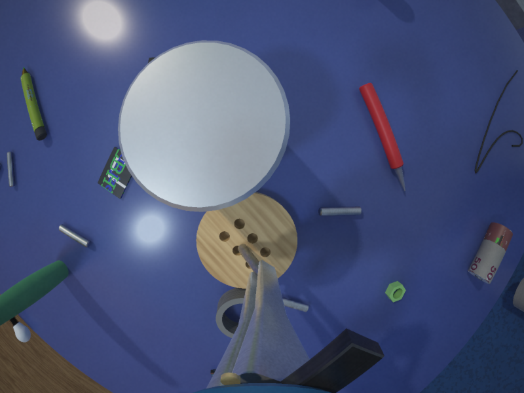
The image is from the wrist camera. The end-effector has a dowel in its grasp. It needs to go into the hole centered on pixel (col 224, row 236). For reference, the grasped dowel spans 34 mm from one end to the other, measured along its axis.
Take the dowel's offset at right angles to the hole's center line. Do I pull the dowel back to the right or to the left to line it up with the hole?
left
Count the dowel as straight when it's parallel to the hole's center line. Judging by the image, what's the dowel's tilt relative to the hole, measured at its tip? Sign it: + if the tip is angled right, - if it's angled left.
-24.8°
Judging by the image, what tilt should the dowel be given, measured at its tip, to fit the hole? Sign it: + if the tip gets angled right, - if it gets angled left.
24.8°
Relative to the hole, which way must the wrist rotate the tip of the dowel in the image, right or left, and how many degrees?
Right, 24.8 degrees
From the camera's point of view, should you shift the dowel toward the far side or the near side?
The near side
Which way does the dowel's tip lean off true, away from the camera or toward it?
Toward
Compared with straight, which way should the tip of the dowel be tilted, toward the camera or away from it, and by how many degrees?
Away from the camera, 12.8°
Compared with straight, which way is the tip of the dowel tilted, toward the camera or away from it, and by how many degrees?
Toward the camera, 12.8°
